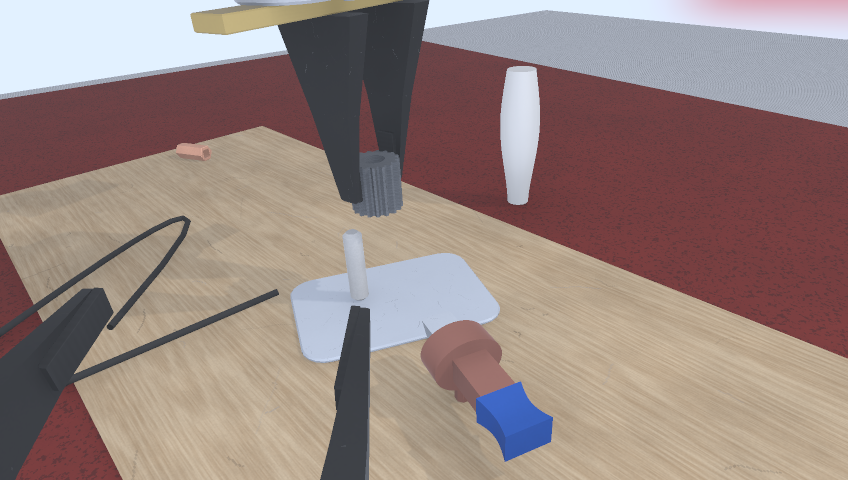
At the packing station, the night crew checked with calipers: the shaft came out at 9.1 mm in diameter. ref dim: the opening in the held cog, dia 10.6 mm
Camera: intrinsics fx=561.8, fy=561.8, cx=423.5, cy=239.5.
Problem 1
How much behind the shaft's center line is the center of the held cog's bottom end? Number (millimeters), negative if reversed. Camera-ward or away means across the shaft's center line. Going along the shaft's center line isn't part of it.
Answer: +3.0

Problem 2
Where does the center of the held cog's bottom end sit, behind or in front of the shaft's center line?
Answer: behind

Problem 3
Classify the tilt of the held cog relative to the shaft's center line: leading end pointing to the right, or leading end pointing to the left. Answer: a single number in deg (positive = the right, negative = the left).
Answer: 0
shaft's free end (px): [351, 231]
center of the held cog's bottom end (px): [377, 206]
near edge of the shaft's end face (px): [351, 234]
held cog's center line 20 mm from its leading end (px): [373, 166]
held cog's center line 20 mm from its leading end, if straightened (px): [373, 166]
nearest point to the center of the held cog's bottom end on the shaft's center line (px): [349, 212]
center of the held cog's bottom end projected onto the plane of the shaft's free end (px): [379, 225]
